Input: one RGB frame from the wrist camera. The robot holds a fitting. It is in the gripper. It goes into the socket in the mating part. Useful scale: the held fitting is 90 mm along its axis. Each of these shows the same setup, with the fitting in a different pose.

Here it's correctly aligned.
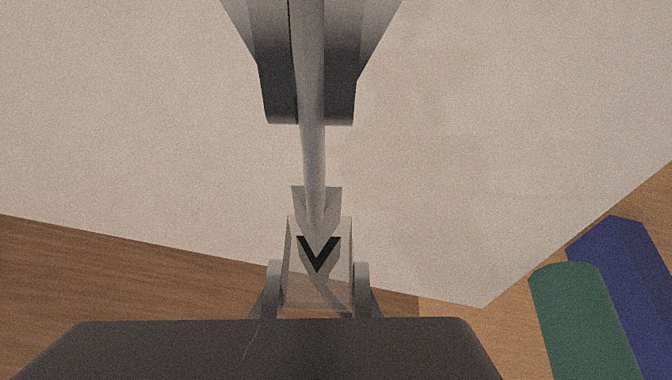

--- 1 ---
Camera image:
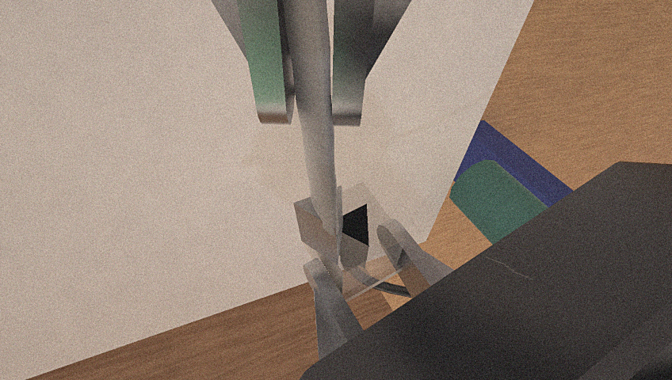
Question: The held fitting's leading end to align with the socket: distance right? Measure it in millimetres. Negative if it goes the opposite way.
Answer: 7.3
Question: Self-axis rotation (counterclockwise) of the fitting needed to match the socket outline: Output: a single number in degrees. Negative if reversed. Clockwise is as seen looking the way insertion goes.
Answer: 7

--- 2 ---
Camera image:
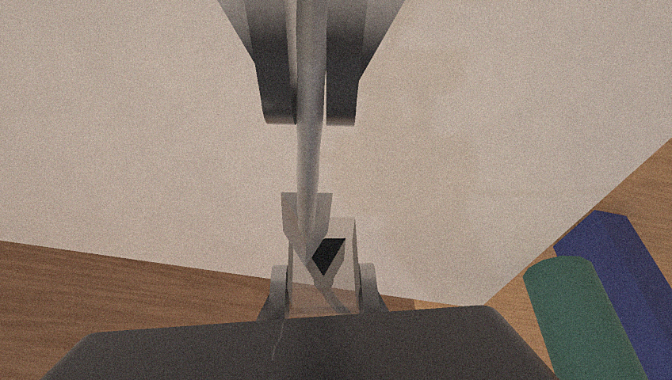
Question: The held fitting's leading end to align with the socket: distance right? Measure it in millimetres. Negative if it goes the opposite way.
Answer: 5.0
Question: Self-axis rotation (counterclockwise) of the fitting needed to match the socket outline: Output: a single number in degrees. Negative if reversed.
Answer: 0

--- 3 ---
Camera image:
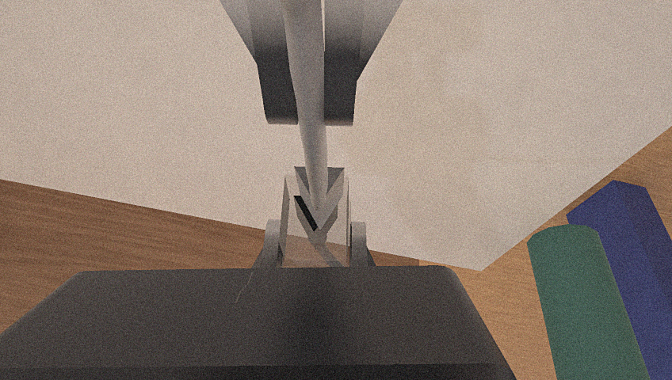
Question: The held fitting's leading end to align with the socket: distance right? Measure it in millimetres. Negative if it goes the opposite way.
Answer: -1.8
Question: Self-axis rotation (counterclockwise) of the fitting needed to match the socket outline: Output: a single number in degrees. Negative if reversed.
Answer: 0

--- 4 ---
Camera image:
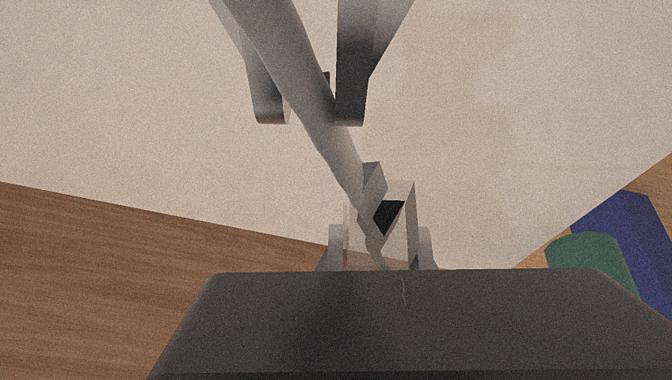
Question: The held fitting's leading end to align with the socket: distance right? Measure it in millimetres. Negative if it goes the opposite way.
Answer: 5.2
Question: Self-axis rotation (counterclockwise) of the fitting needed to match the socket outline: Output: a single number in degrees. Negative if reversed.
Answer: 0

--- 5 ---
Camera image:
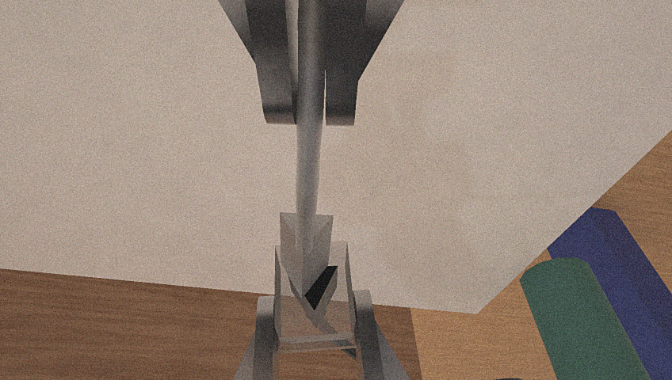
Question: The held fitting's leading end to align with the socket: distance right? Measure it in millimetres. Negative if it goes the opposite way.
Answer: 2.4
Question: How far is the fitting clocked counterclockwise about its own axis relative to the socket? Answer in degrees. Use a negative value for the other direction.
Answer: -6
